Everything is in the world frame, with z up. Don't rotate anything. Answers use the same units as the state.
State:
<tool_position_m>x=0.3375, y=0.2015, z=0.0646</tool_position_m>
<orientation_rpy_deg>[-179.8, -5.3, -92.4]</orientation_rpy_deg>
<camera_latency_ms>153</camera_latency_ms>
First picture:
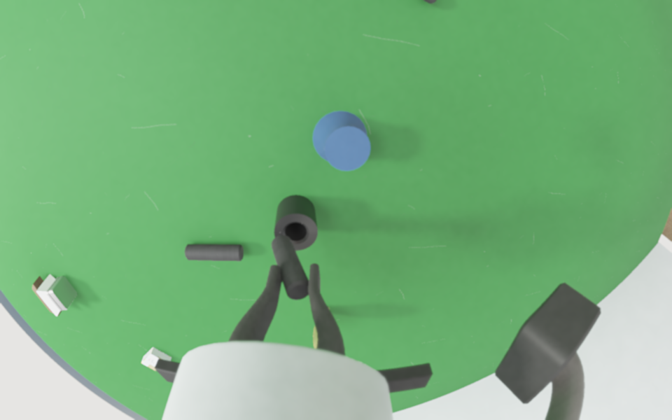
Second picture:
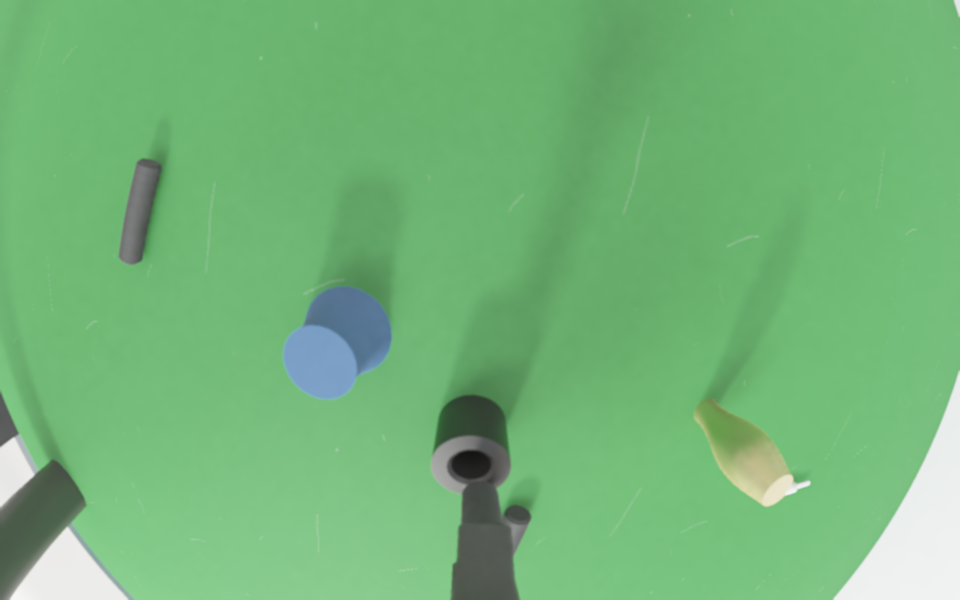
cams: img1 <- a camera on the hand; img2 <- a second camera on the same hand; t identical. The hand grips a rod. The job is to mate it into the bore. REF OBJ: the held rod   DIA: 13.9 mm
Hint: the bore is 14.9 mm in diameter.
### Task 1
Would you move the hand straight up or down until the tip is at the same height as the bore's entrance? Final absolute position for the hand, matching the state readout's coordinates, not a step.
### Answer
x=0.3375, y=0.2015, z=0.0614
